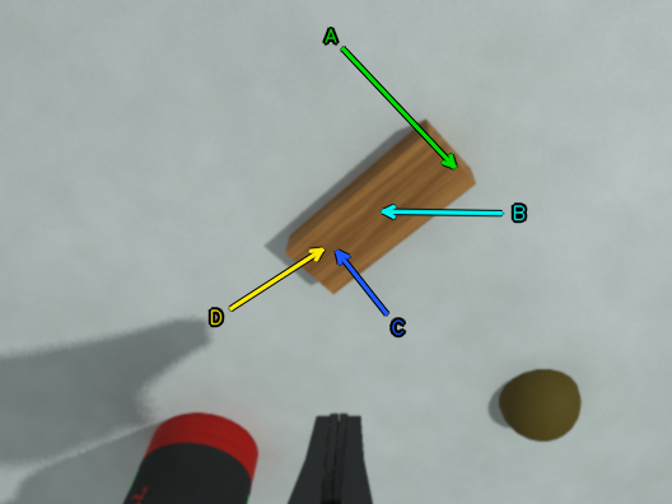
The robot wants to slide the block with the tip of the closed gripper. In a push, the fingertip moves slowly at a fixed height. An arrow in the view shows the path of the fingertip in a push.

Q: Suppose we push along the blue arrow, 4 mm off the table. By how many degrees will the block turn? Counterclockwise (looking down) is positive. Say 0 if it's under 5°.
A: -23
